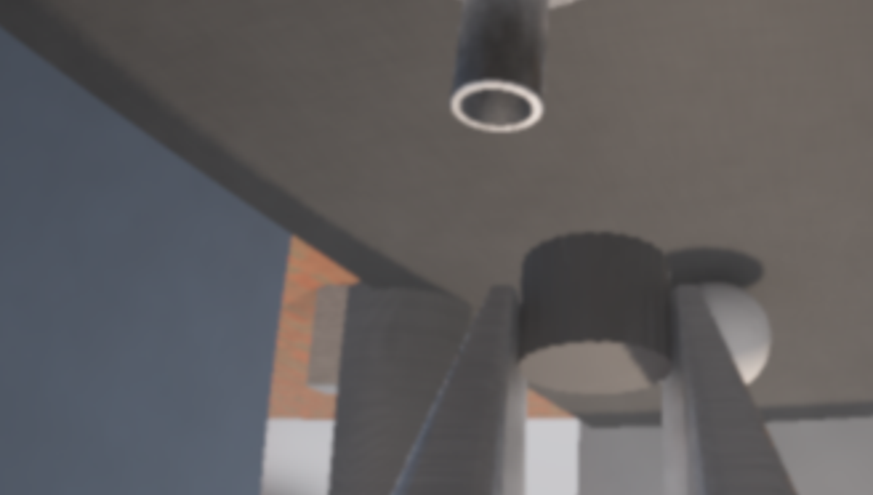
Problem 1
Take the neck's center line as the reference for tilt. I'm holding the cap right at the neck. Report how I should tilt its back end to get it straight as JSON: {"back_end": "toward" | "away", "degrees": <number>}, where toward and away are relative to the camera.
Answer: {"back_end": "away", "degrees": 6}

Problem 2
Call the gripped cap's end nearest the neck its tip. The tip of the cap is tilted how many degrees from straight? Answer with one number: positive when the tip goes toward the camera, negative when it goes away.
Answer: -6°

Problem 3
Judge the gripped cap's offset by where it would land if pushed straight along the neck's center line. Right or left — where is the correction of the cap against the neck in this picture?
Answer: Left

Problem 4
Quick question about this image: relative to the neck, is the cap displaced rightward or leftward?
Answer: It's displaced rightward.

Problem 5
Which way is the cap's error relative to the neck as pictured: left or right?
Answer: Right
